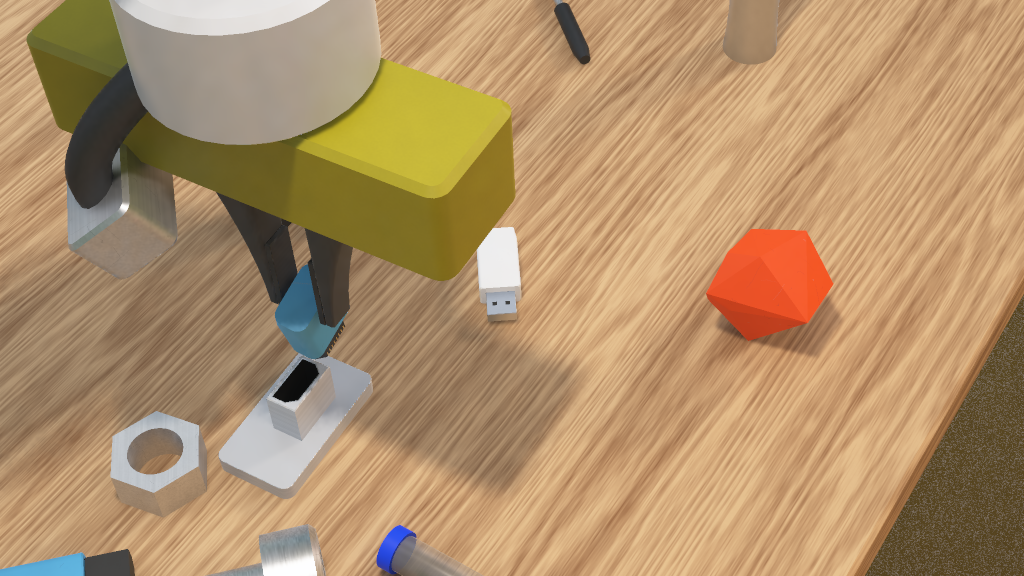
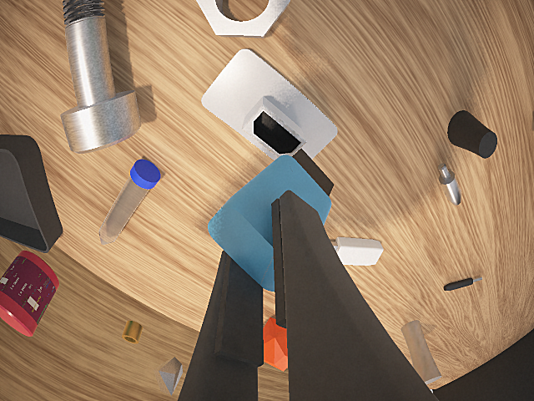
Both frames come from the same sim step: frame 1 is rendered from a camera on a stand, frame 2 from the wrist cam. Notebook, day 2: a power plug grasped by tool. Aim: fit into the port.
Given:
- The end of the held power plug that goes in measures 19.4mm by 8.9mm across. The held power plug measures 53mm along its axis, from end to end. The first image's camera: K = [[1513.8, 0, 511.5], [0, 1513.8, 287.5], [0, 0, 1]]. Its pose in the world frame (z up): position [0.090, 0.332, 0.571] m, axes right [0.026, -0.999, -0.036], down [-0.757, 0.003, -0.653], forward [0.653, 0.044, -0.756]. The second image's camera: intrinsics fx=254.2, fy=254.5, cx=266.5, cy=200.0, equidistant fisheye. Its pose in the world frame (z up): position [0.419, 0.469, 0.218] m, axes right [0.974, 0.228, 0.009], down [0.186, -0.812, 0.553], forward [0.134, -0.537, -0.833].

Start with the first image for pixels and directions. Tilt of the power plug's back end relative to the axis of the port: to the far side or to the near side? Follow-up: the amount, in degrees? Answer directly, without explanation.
Near side, 24 deg

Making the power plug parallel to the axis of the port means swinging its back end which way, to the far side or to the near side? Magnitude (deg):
Far side, 24 deg

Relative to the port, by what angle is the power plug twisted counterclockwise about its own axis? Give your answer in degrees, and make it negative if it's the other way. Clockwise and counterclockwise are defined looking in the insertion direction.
0

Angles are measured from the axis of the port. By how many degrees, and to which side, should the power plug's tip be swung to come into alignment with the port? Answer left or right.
6 degrees, left

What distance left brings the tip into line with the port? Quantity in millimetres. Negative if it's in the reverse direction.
13.9

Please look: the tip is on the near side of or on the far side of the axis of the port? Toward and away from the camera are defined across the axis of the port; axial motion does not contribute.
Far side

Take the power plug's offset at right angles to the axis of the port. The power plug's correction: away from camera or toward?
Toward the camera.
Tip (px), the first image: (326,336)
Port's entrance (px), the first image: (298,382)
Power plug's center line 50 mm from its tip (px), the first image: (305,299)
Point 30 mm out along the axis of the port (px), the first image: (286,331)
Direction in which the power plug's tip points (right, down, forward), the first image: [0.03, 0.28, 0.96]
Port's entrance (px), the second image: (274,135)
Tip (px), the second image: (310,172)
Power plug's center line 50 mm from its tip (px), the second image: (256,246)
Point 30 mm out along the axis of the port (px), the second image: (278,169)
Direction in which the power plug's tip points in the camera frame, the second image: [0.40, -0.44, 0.81]
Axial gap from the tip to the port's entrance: 6.4 mm
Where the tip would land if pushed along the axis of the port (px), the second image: (308,165)
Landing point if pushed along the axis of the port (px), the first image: (328,346)
